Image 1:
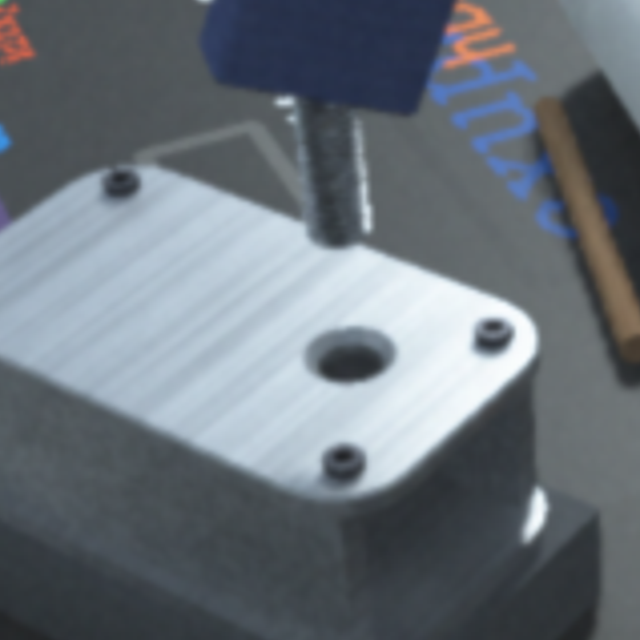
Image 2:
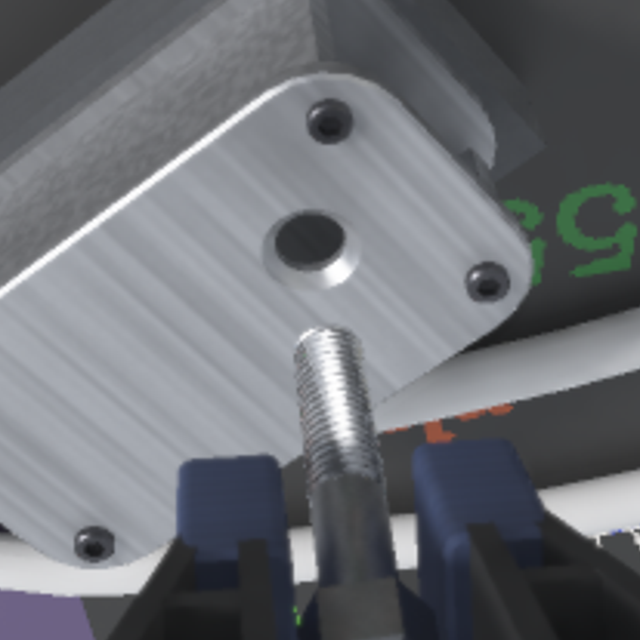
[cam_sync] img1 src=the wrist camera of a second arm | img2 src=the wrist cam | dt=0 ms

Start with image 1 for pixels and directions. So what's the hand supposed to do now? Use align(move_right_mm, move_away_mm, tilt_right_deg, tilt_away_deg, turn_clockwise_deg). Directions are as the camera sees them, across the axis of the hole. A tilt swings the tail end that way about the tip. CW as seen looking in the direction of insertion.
align(0.0, 0.3, 0, 0, 0)
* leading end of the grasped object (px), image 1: [338, 233]
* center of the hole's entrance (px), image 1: [350, 354]
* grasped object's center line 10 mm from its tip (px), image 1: [329, 141]
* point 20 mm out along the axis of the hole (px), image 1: [333, 180]
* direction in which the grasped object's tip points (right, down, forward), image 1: [0.04, 0.76, 0.65]
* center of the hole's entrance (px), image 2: [311, 250]
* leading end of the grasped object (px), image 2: [327, 350]
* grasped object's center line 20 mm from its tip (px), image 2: [350, 518]
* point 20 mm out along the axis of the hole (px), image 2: [330, 393]
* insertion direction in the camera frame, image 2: [-0.06, -0.54, 0.84]
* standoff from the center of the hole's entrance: 14.3 mm
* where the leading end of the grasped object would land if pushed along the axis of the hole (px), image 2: [314, 251]
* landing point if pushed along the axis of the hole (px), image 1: [350, 356]

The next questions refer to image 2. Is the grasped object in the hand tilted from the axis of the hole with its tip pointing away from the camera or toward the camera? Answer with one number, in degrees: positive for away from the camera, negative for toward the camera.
0
